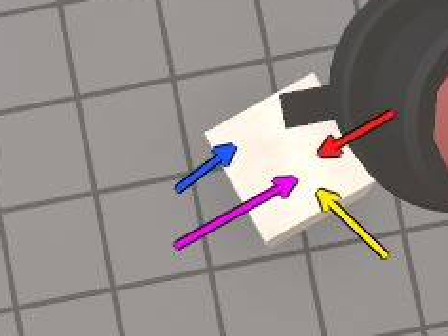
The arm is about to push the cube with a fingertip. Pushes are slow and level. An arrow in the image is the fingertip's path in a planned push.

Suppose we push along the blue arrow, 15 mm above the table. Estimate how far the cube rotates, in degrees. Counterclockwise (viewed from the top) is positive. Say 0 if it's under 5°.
-17
